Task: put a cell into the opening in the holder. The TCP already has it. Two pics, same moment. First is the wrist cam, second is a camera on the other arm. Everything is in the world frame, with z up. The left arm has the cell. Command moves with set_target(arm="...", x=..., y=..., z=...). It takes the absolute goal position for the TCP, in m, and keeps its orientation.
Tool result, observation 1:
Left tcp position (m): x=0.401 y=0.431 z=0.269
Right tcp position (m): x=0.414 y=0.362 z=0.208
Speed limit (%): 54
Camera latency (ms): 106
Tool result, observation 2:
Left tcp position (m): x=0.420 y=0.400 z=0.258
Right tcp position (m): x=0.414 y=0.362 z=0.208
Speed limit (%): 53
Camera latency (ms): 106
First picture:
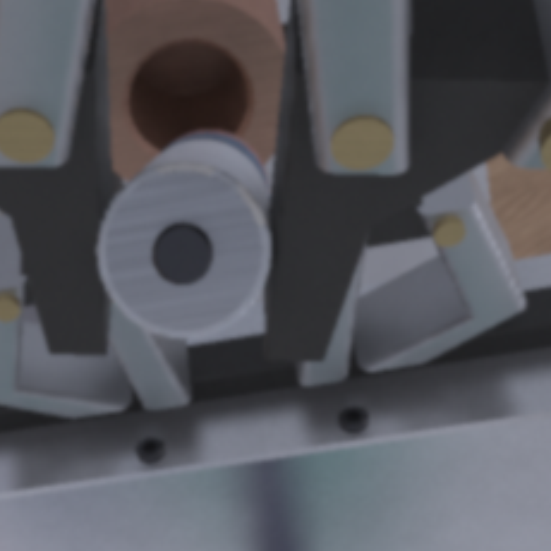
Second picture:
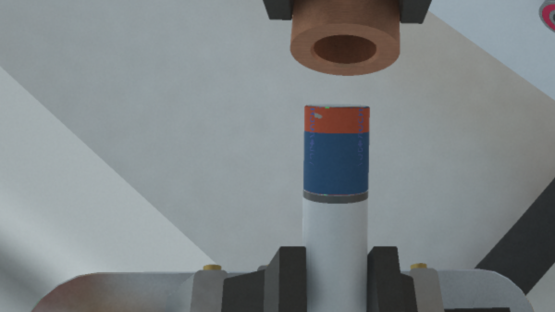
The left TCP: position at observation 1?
x=0.401 y=0.431 z=0.269
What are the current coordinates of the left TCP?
x=0.420 y=0.400 z=0.258
